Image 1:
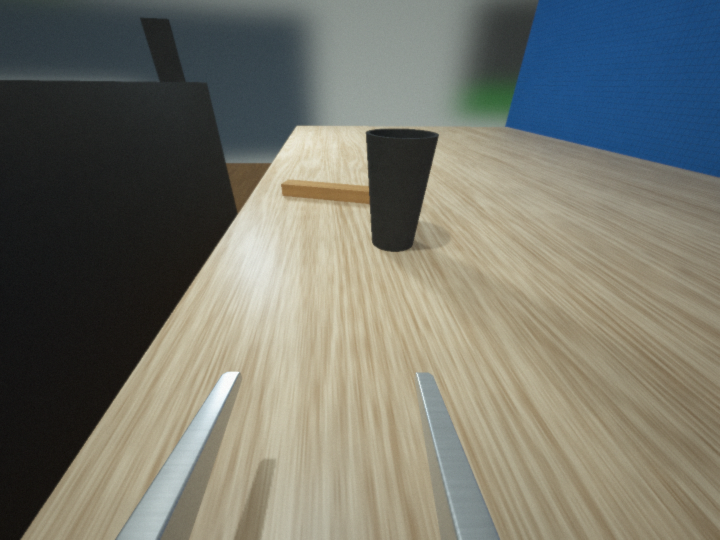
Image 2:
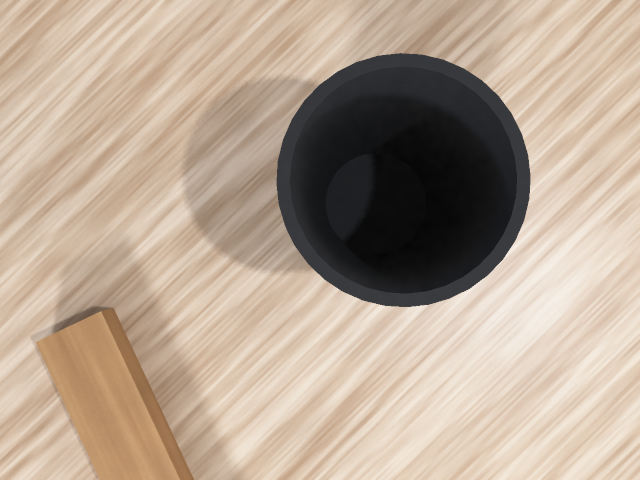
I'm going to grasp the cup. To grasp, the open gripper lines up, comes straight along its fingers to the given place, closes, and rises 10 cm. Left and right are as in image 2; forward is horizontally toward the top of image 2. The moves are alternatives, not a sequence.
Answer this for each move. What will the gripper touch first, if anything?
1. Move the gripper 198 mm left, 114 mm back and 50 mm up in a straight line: The cup
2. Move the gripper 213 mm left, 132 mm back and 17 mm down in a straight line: The cup
